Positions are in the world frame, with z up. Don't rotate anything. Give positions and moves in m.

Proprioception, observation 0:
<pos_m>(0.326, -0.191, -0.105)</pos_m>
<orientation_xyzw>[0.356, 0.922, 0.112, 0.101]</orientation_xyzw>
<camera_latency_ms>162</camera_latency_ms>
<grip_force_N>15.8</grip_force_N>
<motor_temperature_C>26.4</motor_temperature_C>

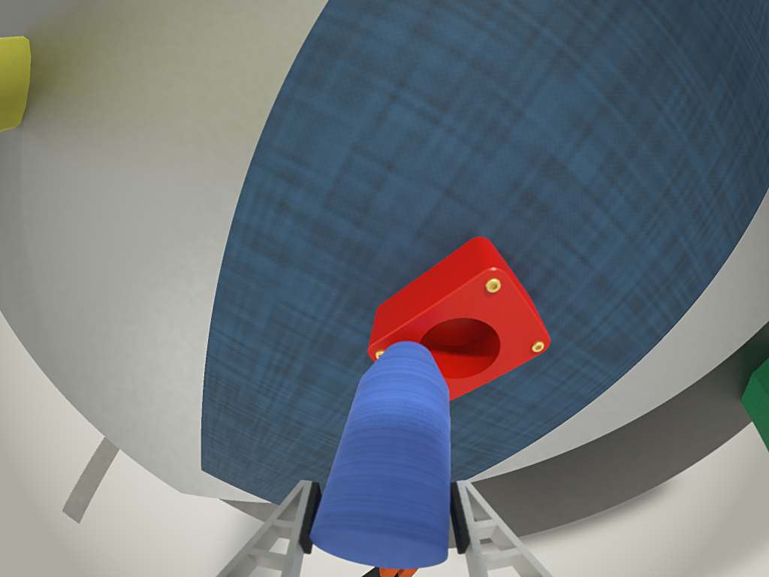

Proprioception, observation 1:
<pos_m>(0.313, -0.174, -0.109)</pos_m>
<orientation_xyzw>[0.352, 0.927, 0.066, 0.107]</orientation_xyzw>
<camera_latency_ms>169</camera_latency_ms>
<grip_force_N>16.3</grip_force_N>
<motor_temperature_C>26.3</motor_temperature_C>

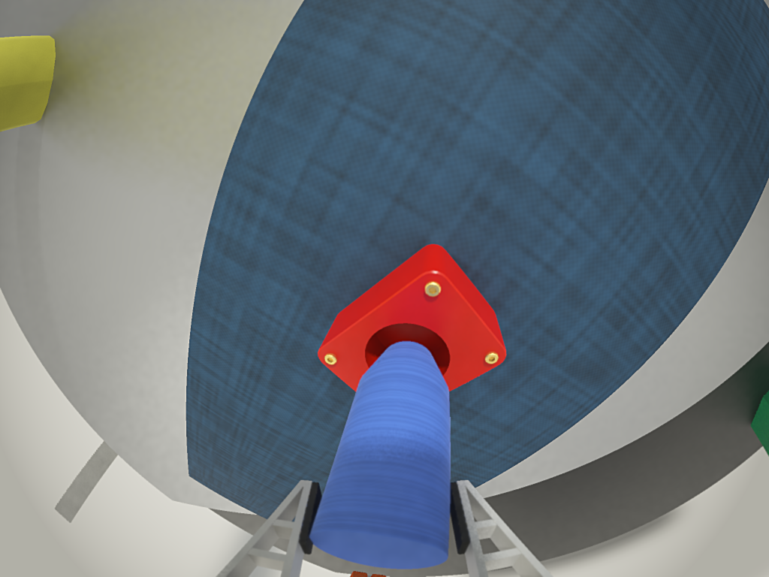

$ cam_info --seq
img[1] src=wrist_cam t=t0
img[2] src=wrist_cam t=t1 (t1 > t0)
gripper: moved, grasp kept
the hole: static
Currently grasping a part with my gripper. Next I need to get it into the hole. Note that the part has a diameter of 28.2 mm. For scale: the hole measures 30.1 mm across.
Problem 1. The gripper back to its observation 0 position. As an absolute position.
(0.326, -0.191, -0.105)

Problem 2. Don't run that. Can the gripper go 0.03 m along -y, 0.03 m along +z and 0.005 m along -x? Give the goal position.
(0.308, -0.204, -0.079)

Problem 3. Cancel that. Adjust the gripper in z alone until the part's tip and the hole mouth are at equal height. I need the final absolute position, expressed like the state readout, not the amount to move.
(0.313, -0.174, -0.109)
